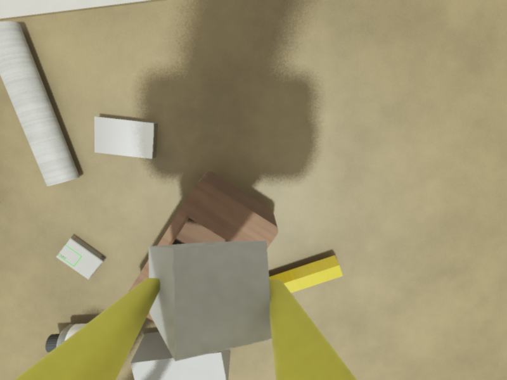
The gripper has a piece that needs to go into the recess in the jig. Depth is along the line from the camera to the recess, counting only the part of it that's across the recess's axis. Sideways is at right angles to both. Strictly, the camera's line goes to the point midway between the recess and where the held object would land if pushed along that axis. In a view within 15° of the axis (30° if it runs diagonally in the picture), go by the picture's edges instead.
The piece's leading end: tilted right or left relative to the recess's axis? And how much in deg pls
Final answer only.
14° left
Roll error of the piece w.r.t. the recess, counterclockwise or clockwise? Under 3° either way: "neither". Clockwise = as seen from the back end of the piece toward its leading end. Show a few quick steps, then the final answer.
Across its leading end, its midline runs from (180, 244) to (182, 308)
Matched to the recess, that would run from (197, 247) to (165, 305)
So it's rolled about 32° counterclockwise
So: counterclockwise
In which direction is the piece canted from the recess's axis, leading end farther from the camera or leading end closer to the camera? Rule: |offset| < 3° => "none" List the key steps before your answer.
Leading end at (181, 275)
50 mm back along its center line: (208, 287)
If it were straight, that would be at (153, 341)
The difference has a component of 55.6 px closer to the camera
At about 2.32 px/mm, that's 55.6 / 2.32 = 24.0 mm
Its back end leans asin(24.0 / 50) = 29° that way, so its leading end points farther from the camera
So: farther
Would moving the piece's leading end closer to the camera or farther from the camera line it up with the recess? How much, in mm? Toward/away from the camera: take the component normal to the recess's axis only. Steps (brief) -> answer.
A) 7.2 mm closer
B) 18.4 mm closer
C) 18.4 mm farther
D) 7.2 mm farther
Leading end at (181, 275), recess at (198, 255)
Gap along the axis ≈ 43.9 mm
Pushed straight in, it lands at (195, 243)
Its miss has a component of 9.8 px closer to the camera
Scale that way ≈ 1.37 px/mm
Offset = 9.8 / 1.37 = 7.2 mm
So: D
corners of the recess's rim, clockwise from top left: (188, 218), (236, 247), (207, 289), (160, 262)
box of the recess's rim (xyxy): [160, 218, 236, 289]
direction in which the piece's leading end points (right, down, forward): [-0.41, 0.16, 0.90]
